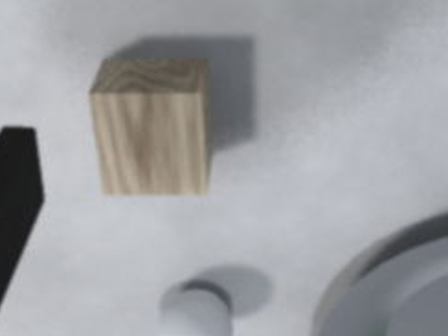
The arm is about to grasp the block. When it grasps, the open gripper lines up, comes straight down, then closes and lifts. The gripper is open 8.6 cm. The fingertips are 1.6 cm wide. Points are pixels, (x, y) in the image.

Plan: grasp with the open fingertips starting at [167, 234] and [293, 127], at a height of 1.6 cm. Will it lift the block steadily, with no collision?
No.
